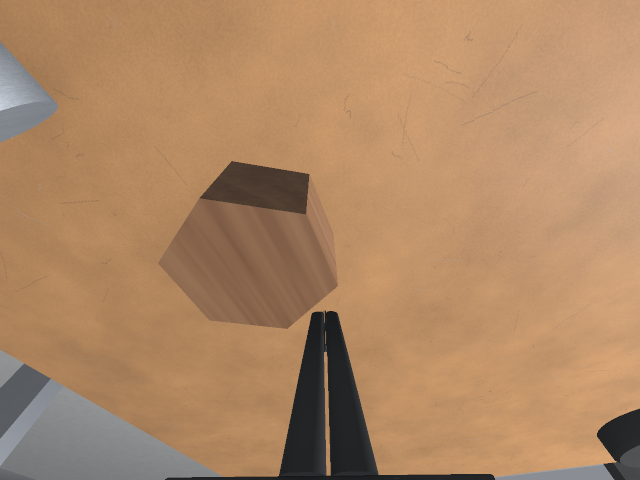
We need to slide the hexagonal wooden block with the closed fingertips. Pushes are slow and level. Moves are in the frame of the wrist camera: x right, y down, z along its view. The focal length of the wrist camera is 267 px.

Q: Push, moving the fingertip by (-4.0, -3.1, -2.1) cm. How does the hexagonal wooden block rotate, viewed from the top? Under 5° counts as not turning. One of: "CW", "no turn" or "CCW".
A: CW
